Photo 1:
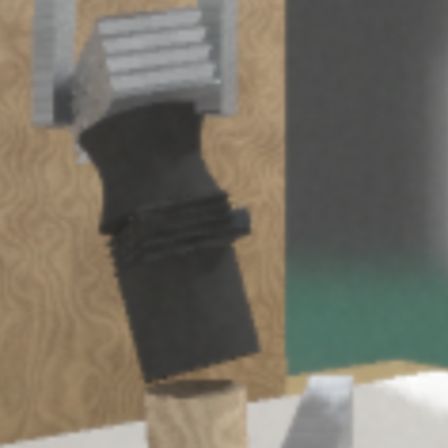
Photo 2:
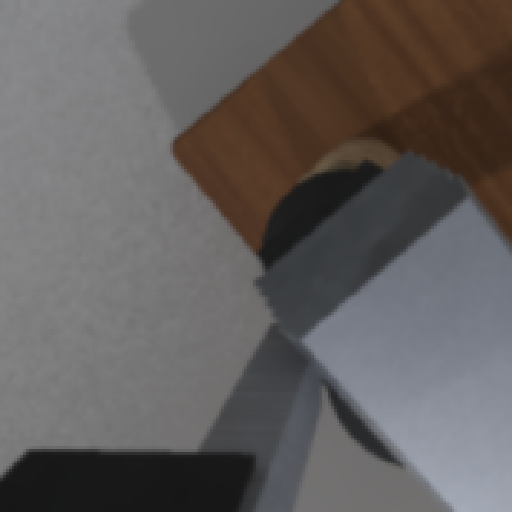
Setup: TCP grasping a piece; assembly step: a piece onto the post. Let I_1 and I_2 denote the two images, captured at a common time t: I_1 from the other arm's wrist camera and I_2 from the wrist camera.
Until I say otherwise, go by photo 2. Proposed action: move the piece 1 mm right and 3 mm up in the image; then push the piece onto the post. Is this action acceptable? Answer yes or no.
No. Swing the piece's rear end 16° left and 5° up in the image, pivoting on its leading end. Then make that move, and slide it straight on.
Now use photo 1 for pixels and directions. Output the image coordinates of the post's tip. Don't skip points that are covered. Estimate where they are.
[195, 388]
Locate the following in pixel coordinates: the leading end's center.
[203, 367]
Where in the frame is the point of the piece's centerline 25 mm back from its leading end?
[172, 251]
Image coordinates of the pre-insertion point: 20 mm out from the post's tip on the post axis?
[192, 289]
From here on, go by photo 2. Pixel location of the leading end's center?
[342, 249]
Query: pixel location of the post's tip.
[348, 227]
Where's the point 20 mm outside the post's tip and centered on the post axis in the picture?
[340, 246]
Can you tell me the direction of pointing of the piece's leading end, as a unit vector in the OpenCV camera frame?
[-0.27, -0.32, 0.91]
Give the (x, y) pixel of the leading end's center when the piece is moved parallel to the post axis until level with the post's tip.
[343, 246]
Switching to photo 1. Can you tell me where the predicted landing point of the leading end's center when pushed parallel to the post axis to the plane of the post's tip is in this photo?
[203, 385]
